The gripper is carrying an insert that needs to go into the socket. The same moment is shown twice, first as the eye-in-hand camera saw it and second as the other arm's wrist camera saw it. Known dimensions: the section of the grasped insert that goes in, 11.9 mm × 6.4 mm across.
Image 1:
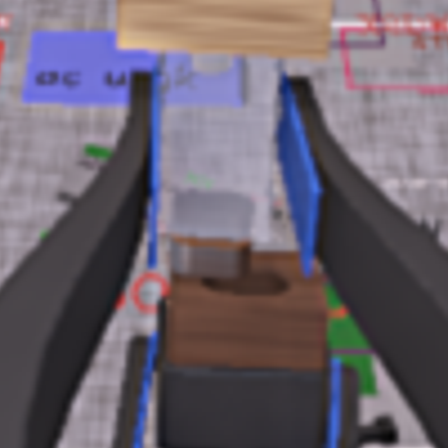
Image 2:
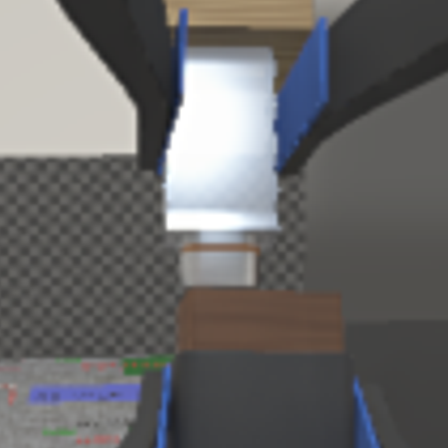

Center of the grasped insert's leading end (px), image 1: (209, 267)
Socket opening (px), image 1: (245, 280)
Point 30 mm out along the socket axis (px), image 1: (259, 90)
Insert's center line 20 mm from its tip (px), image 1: (216, 141)
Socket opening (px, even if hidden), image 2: (256, 301)
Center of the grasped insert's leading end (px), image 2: (220, 289)
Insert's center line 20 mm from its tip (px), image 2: (219, 163)
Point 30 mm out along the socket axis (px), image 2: (254, 111)
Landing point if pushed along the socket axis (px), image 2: (220, 301)
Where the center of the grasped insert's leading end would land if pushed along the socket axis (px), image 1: (209, 278)

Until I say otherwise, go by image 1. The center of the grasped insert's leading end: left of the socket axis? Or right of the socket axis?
Left

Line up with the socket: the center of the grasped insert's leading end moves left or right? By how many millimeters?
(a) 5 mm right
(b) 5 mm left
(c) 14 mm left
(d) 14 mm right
a

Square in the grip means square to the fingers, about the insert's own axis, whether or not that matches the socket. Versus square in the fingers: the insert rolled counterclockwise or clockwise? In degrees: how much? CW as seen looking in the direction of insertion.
4 degrees clockwise

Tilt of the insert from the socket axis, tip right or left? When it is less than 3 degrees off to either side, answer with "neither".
neither
